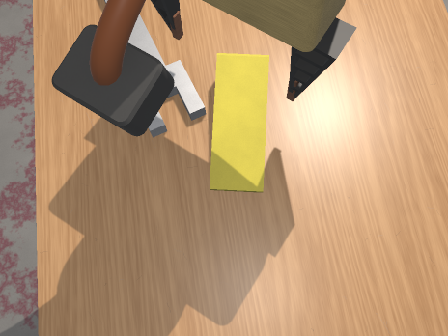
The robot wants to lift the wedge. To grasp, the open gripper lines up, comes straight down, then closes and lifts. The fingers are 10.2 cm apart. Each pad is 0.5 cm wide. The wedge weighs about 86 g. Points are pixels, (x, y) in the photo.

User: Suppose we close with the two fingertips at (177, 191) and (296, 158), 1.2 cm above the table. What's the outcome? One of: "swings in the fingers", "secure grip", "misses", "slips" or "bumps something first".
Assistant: misses
